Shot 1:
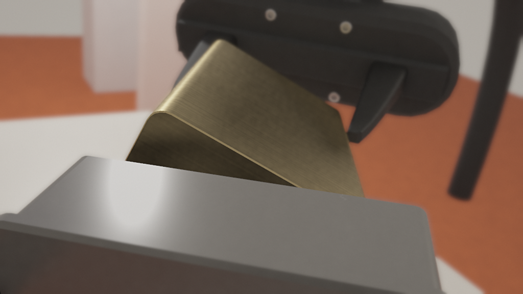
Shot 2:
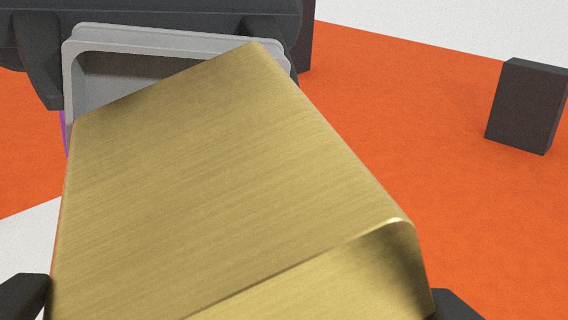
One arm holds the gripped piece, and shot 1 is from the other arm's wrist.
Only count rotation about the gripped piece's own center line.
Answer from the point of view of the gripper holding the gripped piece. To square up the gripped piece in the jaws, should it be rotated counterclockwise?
no
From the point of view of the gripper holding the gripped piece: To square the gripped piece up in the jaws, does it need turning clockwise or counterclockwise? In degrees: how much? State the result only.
clockwise, 24°
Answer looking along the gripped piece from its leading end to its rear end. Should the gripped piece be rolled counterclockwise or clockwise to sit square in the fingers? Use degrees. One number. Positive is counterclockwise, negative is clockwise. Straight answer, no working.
24
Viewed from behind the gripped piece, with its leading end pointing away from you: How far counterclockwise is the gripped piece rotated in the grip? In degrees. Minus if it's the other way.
24
